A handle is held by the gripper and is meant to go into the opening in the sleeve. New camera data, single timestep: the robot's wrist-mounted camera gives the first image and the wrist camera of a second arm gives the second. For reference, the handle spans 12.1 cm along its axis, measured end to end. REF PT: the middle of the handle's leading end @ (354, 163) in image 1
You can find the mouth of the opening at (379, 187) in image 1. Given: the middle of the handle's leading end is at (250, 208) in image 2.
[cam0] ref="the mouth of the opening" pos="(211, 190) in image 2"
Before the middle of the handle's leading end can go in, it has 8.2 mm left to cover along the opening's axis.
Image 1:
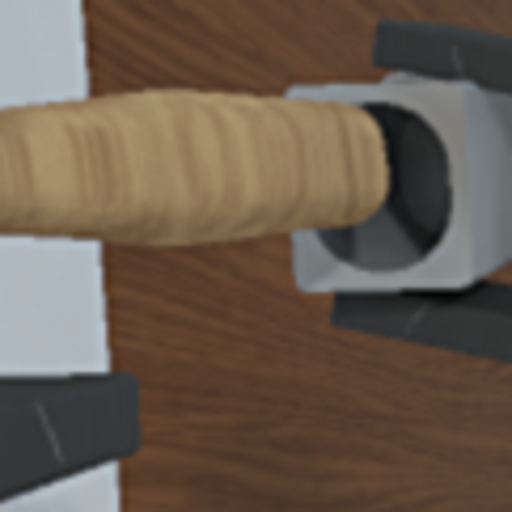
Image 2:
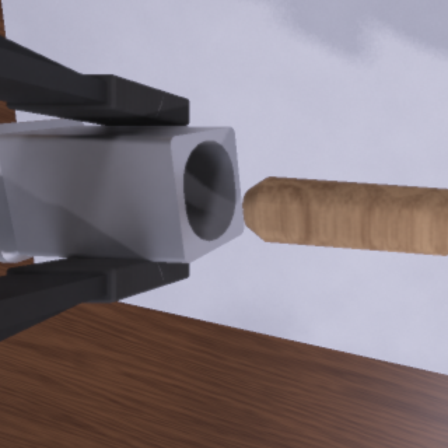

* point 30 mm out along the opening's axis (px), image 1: (279, 211)
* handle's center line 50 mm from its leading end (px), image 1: (111, 169)
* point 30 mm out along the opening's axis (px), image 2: (351, 194)
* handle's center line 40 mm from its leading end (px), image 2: (442, 222)
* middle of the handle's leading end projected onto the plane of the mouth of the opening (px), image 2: (213, 206)
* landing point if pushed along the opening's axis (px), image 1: (378, 159)

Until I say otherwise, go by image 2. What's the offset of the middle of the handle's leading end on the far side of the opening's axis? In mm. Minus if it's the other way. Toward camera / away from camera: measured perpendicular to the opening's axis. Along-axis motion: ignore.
1

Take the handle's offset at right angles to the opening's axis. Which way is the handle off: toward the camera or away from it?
Away from the camera, 1 mm.

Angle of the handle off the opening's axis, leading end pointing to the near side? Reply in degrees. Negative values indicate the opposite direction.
3

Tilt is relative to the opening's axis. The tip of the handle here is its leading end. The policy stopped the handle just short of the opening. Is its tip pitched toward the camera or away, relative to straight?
Its tip is pitched toward the camera.

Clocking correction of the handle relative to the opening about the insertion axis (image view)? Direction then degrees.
CW 7 deg

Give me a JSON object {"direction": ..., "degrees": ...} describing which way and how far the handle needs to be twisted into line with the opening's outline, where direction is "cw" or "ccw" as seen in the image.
{"direction": "cw", "degrees": 7}

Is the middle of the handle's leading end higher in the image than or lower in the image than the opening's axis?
lower

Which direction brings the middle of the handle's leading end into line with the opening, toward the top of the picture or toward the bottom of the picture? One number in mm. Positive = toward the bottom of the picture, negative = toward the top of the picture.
-3
